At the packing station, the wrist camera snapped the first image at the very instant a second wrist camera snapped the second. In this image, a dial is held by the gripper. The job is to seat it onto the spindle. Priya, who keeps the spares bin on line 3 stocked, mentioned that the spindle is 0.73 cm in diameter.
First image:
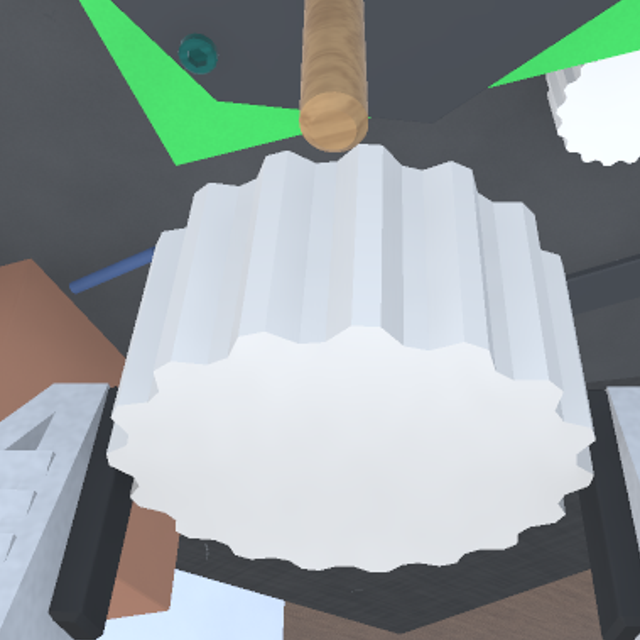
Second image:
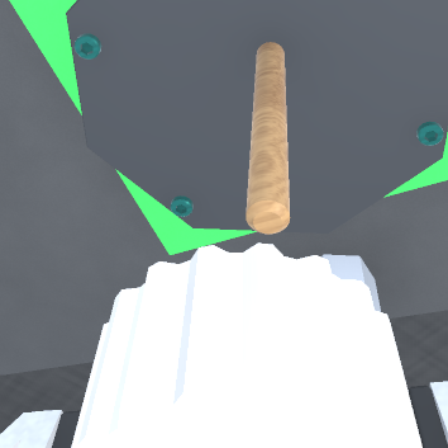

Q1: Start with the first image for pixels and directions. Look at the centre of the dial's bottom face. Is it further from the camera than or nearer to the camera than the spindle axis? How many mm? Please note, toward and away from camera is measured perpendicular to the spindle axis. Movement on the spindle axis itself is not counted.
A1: 2 mm further

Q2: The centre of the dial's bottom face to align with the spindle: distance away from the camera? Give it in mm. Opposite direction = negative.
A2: -2

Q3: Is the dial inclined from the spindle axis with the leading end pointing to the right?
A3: yes

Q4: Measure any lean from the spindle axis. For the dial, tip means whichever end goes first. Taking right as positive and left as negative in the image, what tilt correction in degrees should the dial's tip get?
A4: -3°
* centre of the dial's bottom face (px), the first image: (358, 317)
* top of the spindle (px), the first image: (333, 130)
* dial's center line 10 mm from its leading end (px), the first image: (355, 412)
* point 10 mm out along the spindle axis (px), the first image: (333, 194)
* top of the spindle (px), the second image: (267, 222)
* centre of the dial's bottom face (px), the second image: (246, 350)
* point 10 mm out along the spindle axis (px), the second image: (267, 271)
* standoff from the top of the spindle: 24 mm
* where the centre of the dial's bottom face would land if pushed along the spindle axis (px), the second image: (253, 214)
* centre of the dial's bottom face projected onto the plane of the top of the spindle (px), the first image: (354, 146)

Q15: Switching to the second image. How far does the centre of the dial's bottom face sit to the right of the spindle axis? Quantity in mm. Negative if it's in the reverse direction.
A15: -2
